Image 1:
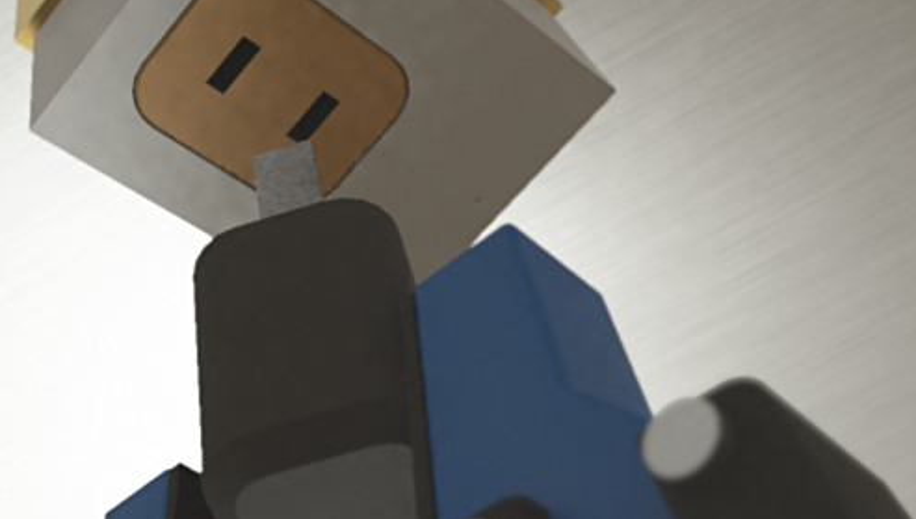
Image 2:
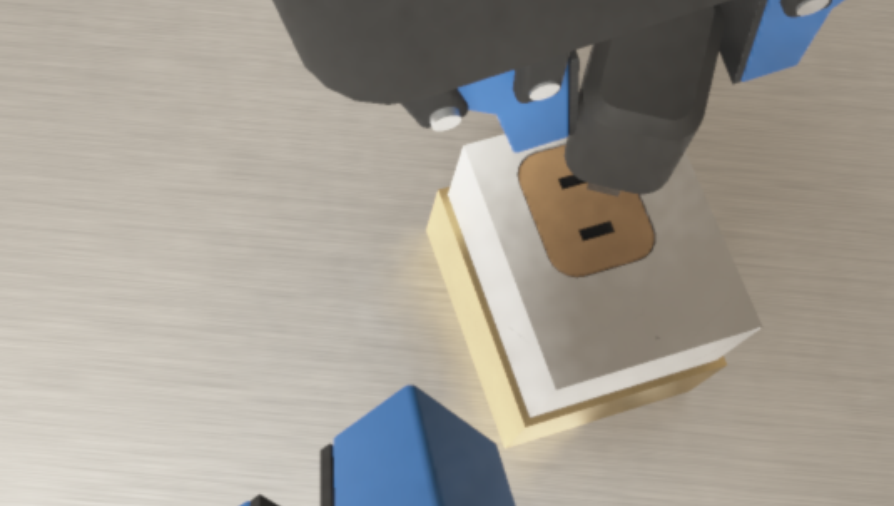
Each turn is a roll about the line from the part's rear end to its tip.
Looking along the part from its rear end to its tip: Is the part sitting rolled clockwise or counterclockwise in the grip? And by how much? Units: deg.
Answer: 31° clockwise
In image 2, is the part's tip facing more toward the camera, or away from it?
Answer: Away
